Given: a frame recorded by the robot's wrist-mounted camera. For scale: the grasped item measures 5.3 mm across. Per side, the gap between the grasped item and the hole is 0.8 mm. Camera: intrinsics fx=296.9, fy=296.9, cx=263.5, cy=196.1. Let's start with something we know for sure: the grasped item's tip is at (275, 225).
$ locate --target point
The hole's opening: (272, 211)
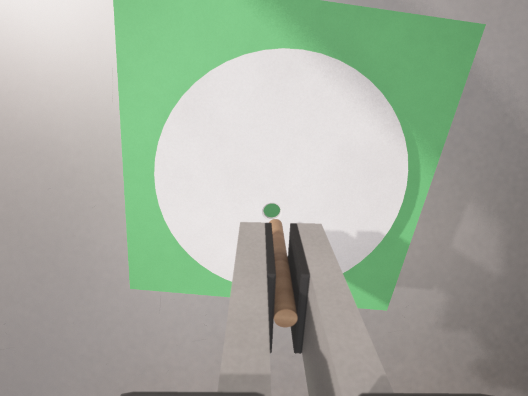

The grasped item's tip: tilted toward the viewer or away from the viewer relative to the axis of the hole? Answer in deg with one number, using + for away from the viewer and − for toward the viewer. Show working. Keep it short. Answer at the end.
If it were straight, the grasped item would be seen about 27° from end-on
It's seen about 27° from end-on
Its back end leans 27 - 27 = 0°
Answer: 0
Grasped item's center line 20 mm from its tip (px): (278, 255)
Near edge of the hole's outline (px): (271, 204)
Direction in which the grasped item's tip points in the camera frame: [-0.02, -0.37, 0.93]
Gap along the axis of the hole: 11.4 mm
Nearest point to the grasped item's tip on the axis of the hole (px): (273, 224)
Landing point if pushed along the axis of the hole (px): (273, 212)
